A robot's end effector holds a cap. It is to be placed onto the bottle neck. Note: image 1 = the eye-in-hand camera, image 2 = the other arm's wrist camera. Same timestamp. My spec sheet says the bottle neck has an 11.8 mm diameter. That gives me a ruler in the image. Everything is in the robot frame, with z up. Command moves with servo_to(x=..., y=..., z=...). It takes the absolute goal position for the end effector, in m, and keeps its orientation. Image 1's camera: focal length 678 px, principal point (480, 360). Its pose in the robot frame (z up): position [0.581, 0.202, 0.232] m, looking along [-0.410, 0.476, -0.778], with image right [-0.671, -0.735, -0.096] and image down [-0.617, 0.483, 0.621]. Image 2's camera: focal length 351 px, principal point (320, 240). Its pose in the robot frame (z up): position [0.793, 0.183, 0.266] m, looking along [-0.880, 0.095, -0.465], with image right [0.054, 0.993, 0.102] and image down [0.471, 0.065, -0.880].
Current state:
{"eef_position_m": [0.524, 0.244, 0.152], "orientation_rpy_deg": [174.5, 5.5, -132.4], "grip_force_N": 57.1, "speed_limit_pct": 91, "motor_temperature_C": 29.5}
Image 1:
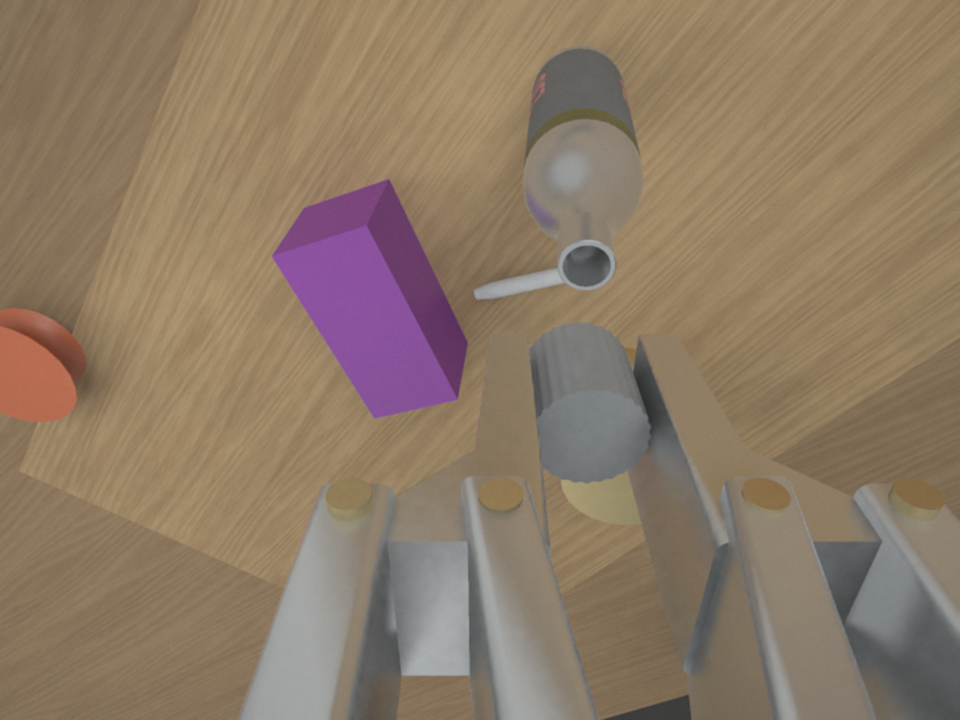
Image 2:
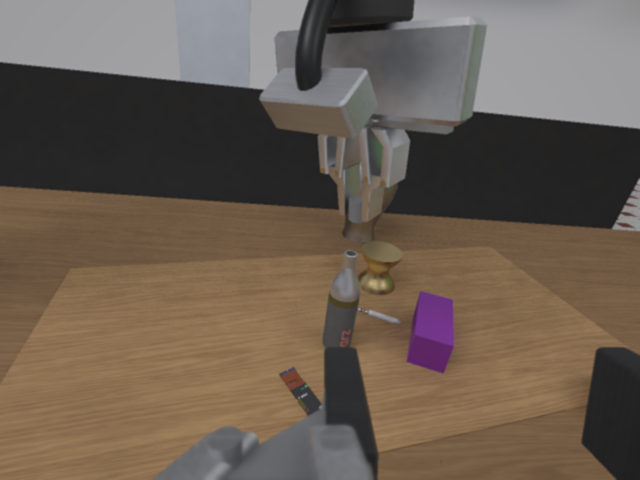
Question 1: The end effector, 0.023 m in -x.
servo_to(x=0.501, y=0.244, z=0.152)
